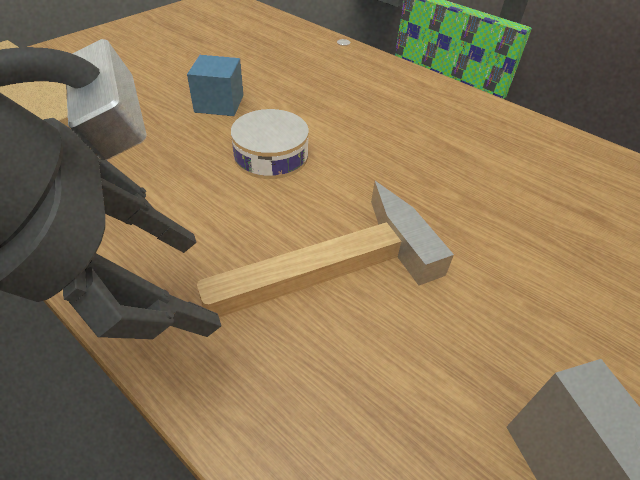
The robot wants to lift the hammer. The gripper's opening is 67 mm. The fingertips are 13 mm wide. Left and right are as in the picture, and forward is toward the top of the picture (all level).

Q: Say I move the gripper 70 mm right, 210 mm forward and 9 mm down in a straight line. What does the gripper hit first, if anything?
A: Nothing
